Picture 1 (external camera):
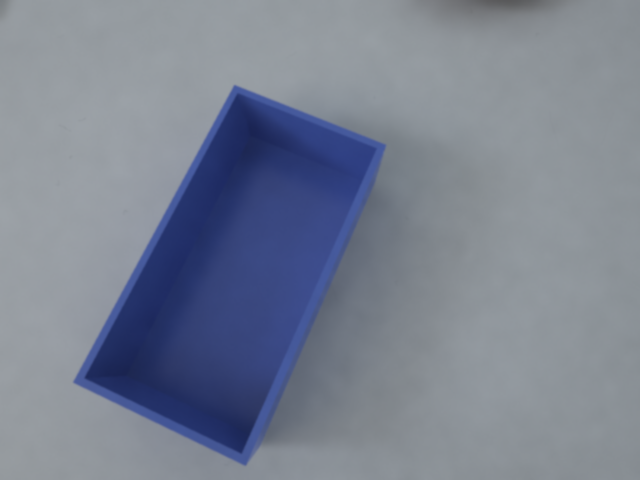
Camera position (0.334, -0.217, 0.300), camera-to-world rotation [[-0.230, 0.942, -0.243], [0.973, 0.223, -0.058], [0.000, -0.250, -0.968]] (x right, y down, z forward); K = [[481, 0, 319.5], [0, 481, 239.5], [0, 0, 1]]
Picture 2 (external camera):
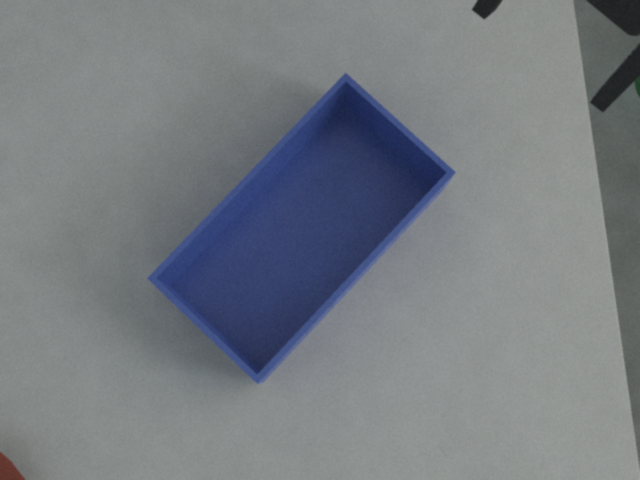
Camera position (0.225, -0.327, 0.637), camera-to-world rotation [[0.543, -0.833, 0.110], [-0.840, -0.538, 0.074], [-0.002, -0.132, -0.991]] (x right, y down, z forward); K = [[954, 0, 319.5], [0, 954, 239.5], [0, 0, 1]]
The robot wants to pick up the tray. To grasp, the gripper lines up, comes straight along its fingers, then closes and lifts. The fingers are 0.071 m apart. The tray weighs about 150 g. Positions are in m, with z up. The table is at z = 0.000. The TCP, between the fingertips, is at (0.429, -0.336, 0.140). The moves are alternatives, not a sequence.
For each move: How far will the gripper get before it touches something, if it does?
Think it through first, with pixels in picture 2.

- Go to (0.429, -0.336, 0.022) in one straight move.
Path of the gripper's tip: (541, 55) to (501, 113)
Height above the table: 0.140 m to 0.022 m
Nothing is in the way.
Answer: All the way

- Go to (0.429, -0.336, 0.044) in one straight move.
Path of the gripper's tip: (541, 55) to (507, 104)
Height above the table: 0.140 m to 0.044 m
Nothing is in the way.
Answer: All the way

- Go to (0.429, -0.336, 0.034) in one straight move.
Path of the gripper's tip: (541, 55) to (504, 108)
Height above the table: 0.140 m to 0.034 m
Nothing is in the way.
Answer: All the way
